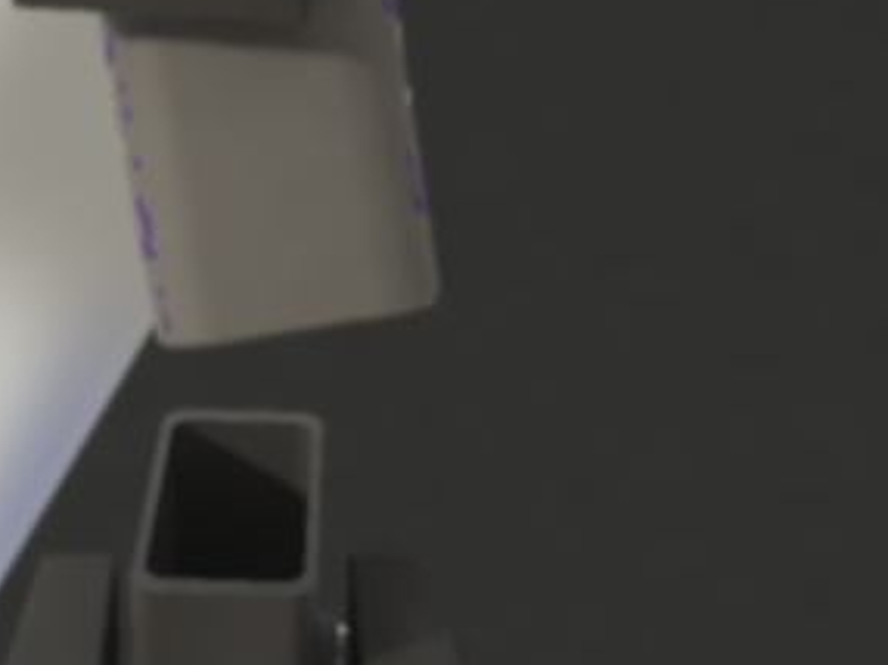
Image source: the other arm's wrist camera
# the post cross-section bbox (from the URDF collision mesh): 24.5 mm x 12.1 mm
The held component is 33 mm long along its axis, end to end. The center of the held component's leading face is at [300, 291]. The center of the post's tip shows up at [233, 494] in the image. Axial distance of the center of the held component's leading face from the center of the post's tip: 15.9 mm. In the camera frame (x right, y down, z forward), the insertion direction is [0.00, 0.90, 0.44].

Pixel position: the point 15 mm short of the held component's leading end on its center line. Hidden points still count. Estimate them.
[261, 64]
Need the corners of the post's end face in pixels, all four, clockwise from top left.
[165, 409], [322, 413], [315, 597], [127, 590]
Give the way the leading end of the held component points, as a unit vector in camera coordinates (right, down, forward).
[0.17, 0.97, 0.18]
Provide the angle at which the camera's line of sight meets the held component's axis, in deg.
81°
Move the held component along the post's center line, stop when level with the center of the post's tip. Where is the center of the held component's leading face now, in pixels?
[297, 498]
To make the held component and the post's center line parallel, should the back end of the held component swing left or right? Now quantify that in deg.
right, 10°
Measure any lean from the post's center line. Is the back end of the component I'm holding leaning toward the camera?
No.
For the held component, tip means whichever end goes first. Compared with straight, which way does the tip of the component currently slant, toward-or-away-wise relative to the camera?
Toward the camera
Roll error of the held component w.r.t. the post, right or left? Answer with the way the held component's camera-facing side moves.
right
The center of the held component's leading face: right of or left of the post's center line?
right
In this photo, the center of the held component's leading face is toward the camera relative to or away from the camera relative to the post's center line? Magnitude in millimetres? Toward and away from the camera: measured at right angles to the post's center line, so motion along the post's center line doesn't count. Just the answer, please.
toward, 0.4 mm
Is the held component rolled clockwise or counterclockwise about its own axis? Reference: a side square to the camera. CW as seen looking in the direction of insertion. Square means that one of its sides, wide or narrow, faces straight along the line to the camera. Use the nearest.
clockwise
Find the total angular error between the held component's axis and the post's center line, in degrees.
18°
